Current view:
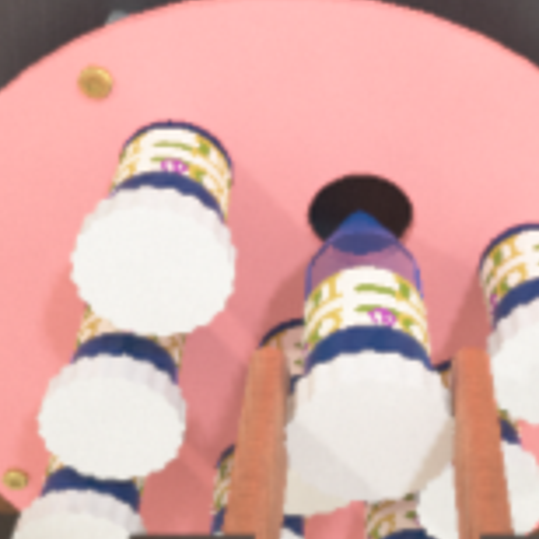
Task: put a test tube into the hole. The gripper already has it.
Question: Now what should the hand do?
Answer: It's lined up and straight, so slide it straight in.
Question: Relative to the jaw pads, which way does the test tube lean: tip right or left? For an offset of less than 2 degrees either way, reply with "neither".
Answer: Left
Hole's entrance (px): (360, 220)
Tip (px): (360, 223)
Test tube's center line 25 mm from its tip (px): (363, 293)
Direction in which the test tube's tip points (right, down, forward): [-0.04, -0.60, 0.80]
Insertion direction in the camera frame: [-0.05, -0.59, 0.80]
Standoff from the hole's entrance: 1 mm
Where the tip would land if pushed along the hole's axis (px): (359, 220)
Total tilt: 0 degrees
